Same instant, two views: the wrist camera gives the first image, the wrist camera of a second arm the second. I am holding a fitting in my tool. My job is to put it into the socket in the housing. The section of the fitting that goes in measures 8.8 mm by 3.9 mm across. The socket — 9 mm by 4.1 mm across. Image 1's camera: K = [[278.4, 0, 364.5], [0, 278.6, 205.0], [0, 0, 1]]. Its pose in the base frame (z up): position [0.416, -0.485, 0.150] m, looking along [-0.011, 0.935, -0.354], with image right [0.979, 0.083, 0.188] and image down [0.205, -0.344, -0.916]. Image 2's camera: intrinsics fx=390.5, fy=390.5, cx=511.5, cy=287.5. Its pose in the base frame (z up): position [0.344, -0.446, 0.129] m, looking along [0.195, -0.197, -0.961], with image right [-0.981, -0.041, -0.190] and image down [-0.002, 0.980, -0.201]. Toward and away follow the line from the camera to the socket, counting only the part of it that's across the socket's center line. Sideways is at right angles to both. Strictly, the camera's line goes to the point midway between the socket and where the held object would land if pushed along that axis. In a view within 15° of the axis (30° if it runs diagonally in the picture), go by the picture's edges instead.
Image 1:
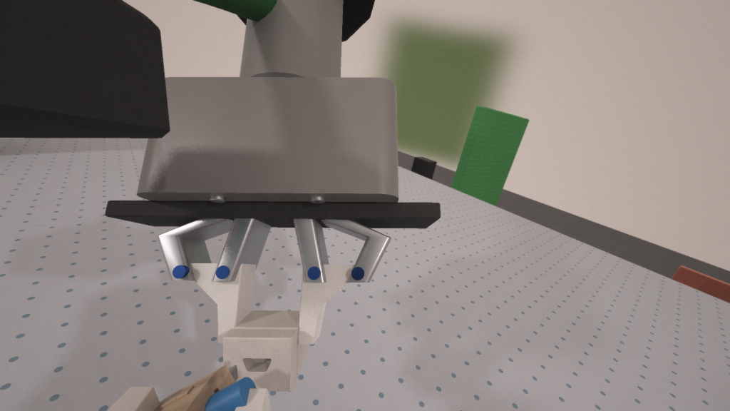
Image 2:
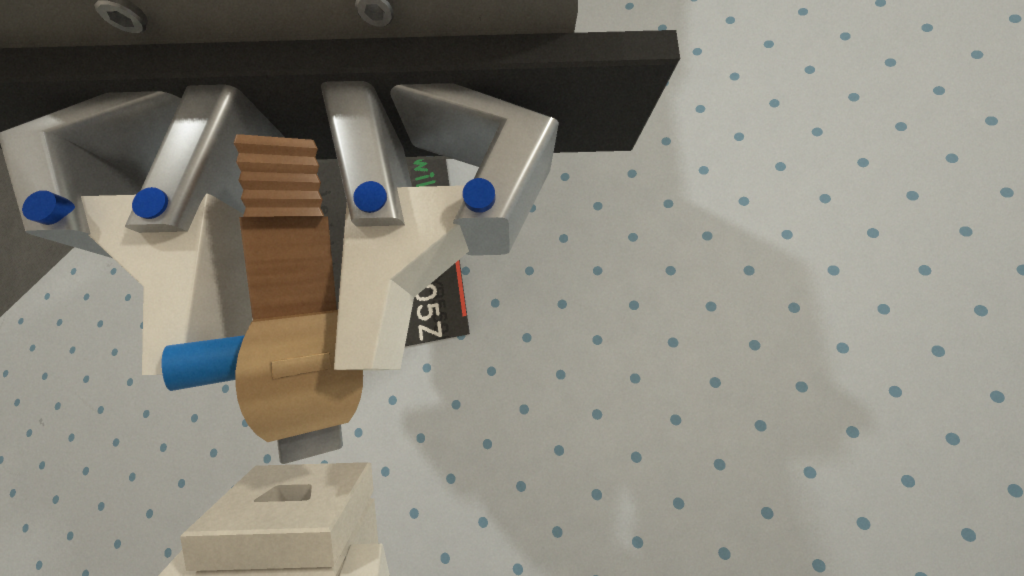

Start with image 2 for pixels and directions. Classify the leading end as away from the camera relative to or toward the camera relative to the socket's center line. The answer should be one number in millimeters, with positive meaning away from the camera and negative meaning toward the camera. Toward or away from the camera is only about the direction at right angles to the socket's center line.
-4
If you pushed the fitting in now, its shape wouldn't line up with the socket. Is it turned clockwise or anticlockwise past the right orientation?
It's turned anticlockwise past it.
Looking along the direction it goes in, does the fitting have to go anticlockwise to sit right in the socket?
No
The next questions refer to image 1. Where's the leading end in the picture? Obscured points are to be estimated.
(226, 377)
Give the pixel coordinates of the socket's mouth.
(257, 365)
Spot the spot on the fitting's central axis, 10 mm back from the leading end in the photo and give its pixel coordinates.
(205, 402)
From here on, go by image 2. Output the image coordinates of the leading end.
(312, 450)
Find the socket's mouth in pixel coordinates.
(287, 492)
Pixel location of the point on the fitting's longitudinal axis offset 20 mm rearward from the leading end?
(298, 328)
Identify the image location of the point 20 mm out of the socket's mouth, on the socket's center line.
(273, 376)
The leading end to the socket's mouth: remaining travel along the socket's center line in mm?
8 mm
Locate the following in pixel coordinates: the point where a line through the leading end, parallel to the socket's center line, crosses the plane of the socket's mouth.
(317, 496)
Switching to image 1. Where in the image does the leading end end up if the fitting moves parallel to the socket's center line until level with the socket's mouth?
(239, 361)
